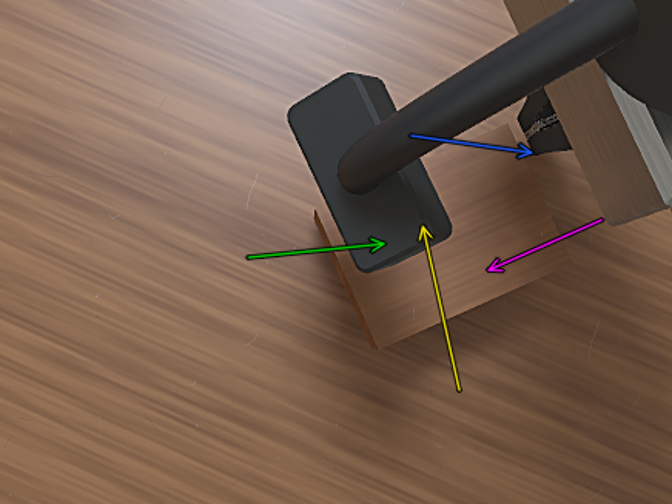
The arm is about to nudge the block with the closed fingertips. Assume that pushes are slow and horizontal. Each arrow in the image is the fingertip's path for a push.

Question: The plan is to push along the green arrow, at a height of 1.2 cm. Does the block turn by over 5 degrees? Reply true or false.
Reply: false
